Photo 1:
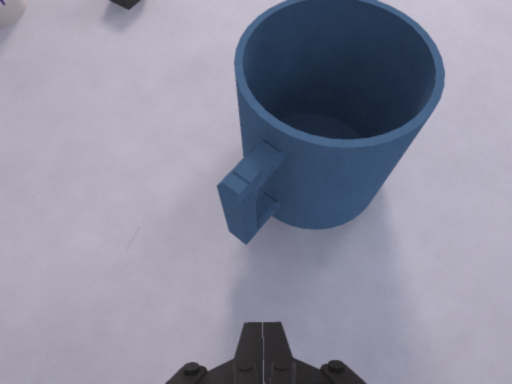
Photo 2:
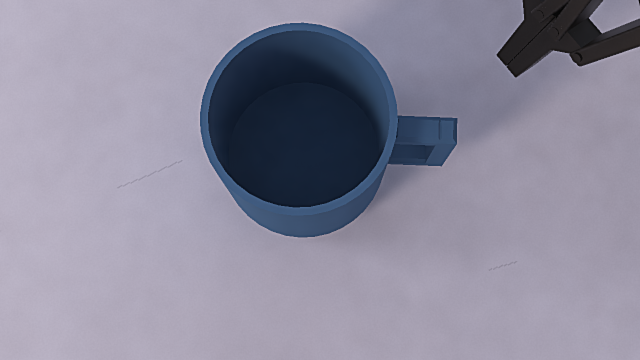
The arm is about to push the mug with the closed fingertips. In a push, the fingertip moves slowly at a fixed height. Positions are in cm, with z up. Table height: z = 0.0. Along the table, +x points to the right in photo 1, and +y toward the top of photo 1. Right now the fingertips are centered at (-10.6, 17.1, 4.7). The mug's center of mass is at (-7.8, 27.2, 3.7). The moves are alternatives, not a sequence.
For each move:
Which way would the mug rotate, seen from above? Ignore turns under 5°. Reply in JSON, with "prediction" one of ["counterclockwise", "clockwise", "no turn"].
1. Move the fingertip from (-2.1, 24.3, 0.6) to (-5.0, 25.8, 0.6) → {"prediction": "no turn"}
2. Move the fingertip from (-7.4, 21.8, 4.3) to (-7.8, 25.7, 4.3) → {"prediction": "no turn"}
